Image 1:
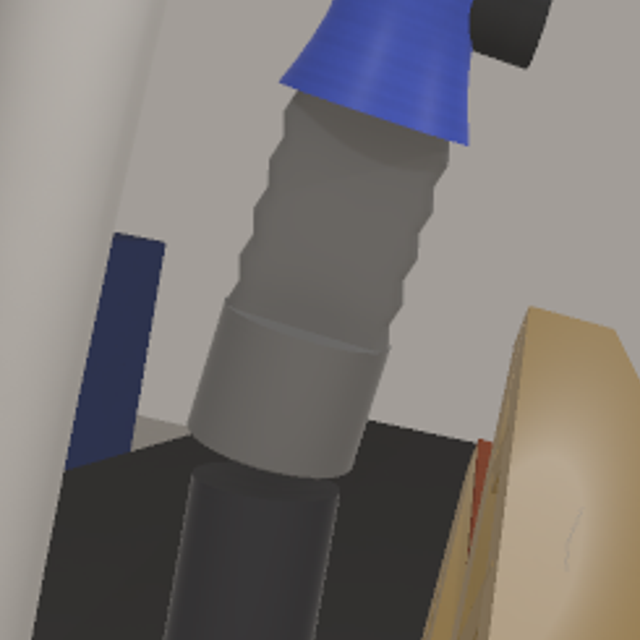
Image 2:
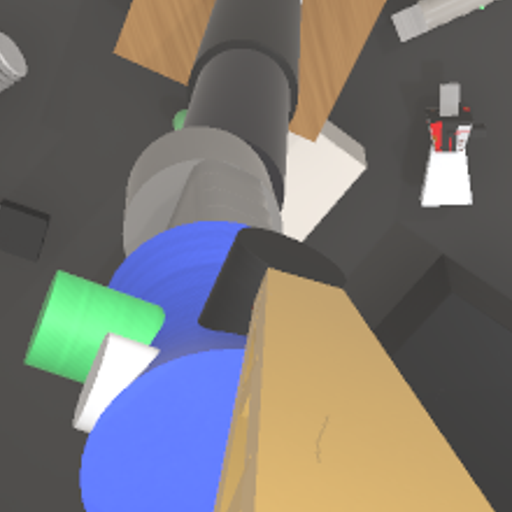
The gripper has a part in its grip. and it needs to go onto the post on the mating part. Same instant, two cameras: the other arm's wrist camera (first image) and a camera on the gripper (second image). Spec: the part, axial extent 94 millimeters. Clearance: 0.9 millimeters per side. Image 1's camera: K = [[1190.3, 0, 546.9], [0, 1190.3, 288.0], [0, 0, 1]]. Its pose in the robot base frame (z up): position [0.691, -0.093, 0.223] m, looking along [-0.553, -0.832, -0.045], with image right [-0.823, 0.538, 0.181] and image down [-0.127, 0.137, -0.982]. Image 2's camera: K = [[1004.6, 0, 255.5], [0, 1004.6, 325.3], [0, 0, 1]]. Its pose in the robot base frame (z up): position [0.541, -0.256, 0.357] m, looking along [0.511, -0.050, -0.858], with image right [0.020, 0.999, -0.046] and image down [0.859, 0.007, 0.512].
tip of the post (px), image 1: (267, 480)
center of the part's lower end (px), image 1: (270, 444)
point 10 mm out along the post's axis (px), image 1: (277, 419)
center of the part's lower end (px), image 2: (199, 197)
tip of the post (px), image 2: (224, 193)
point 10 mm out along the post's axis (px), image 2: (220, 214)
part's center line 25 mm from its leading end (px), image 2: (204, 245)
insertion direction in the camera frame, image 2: [0.05, -0.51, 0.86]
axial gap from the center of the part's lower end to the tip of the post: 4.9 mm
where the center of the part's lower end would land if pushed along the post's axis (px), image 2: (201, 187)
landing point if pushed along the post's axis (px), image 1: (265, 473)

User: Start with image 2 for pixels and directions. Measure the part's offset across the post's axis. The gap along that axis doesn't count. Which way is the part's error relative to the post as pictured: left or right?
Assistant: Left

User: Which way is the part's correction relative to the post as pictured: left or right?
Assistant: Right

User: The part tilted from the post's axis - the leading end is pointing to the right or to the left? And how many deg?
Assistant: 6° left

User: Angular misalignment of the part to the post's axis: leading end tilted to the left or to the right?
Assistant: left

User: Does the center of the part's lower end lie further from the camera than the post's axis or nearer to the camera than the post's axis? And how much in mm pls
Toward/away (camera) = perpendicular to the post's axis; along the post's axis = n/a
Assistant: 0.2 mm nearer

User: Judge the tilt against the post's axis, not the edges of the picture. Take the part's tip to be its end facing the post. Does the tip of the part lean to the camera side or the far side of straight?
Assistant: It leans to the far side, by 6°.

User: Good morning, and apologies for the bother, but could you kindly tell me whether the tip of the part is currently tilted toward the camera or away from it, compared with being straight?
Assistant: Away

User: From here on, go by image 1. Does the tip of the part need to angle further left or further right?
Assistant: Further right

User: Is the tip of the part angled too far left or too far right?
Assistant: Too far left
